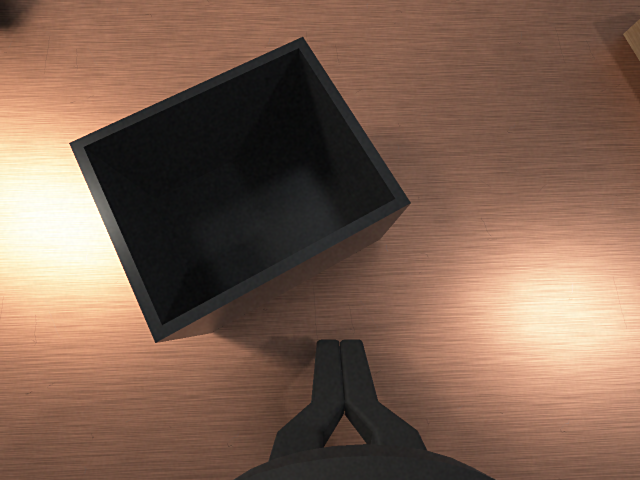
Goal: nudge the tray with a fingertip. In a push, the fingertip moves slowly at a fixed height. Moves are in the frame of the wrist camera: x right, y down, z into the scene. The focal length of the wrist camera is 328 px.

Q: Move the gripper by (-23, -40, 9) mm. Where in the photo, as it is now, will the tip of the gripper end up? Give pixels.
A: (286, 253)

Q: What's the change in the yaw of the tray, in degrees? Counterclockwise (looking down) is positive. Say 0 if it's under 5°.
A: 0

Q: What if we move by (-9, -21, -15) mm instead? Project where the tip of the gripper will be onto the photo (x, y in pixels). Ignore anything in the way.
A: (317, 304)

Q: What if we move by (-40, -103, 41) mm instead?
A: (262, 134)

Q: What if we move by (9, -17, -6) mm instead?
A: (363, 309)

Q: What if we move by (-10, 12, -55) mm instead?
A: (312, 464)

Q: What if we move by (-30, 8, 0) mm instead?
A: (267, 365)
